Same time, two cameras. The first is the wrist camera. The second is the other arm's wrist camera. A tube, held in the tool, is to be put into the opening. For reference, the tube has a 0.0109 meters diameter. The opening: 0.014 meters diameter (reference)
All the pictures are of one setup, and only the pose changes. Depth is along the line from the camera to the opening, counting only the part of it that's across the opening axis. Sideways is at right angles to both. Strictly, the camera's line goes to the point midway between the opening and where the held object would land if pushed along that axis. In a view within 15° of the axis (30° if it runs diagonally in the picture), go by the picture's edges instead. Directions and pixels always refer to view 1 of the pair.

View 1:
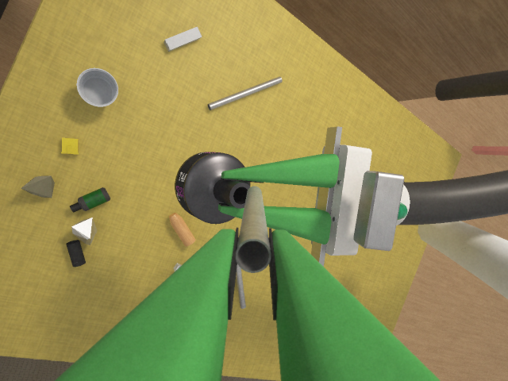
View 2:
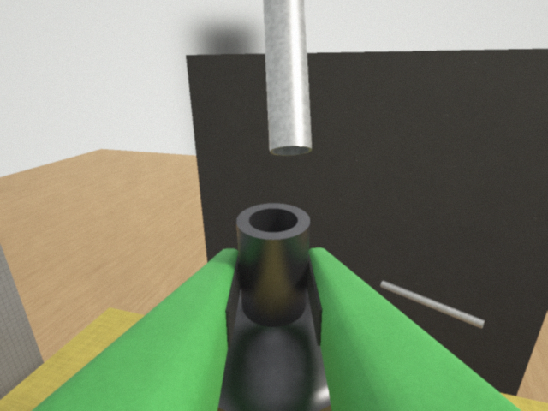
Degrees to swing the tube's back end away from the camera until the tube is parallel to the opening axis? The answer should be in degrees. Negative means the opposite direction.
30
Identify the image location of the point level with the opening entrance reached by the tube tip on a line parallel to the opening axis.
(241, 189)

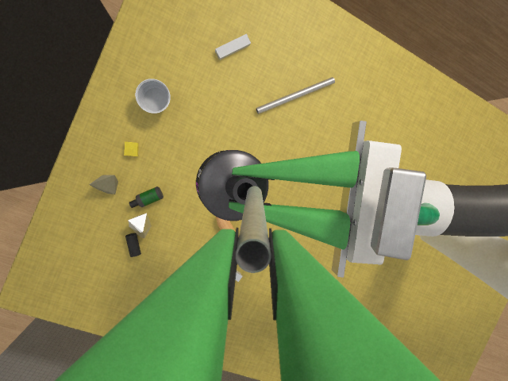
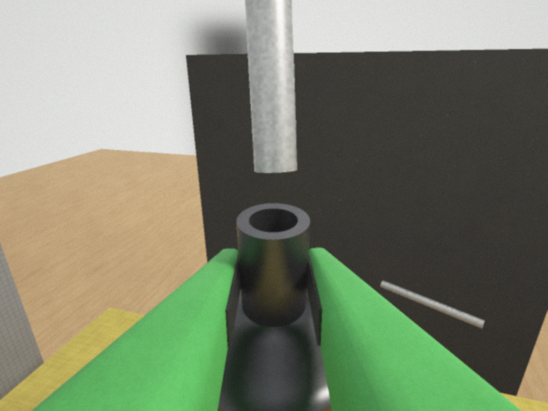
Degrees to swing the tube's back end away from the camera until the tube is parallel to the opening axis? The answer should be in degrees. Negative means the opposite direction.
14
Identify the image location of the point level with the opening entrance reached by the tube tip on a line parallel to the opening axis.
(248, 190)

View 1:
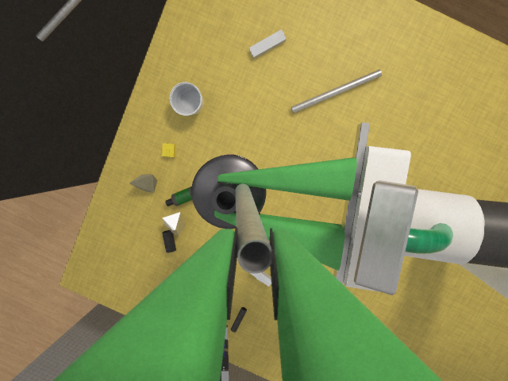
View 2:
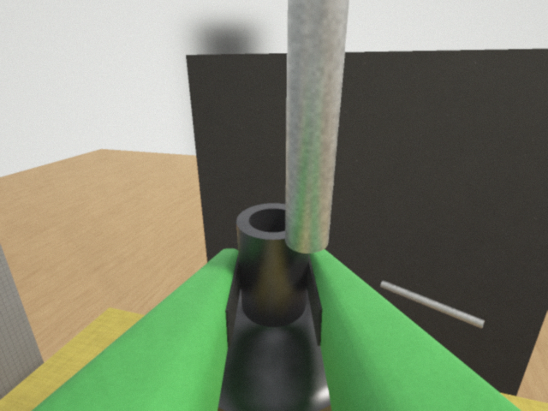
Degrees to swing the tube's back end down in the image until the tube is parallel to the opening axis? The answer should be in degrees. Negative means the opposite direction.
-1
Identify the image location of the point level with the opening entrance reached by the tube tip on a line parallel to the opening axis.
(242, 191)

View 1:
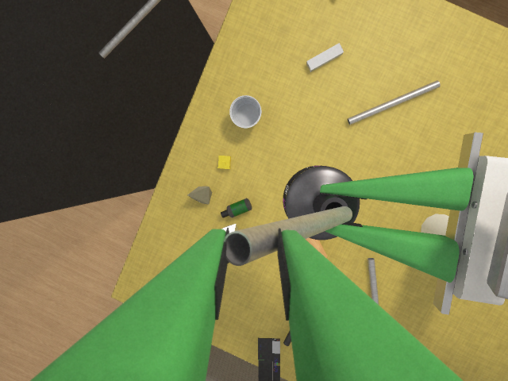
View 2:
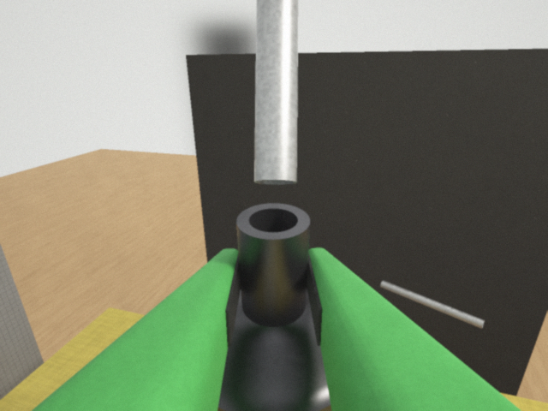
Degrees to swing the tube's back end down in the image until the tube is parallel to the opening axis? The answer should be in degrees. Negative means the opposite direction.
4
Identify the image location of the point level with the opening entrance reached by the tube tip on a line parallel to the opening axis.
(339, 211)

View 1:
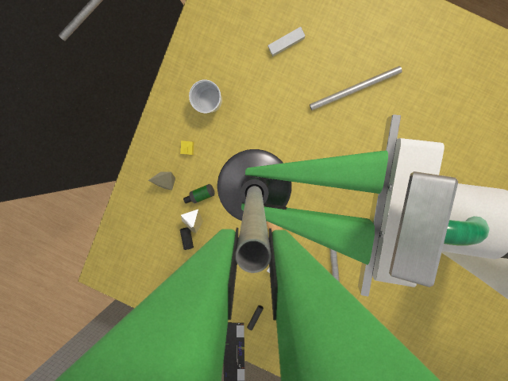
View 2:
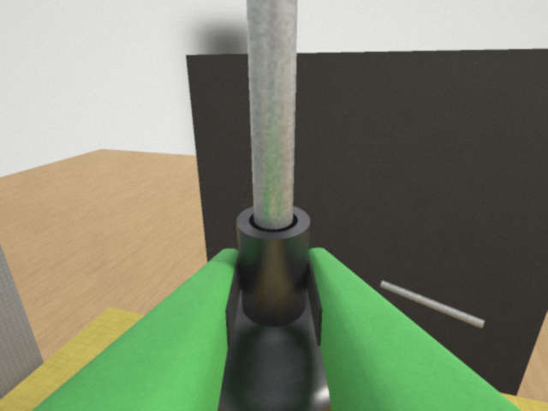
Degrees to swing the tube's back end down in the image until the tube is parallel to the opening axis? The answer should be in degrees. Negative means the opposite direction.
0
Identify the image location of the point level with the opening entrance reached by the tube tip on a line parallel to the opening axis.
(254, 193)

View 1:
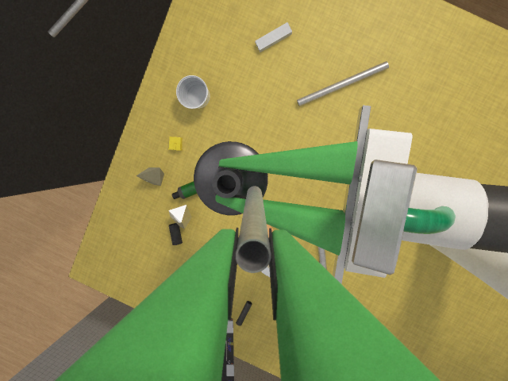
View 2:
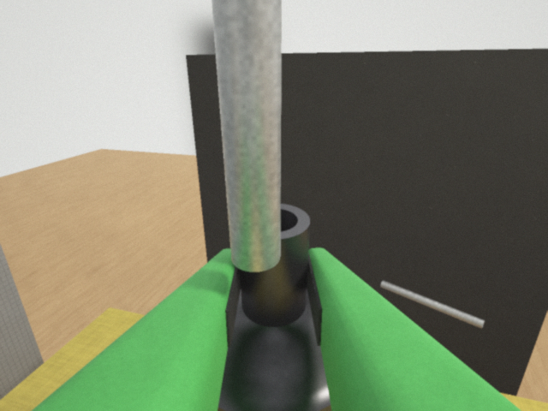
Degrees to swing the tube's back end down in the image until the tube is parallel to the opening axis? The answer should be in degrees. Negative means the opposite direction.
0
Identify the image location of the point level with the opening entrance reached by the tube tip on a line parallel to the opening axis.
(254, 192)
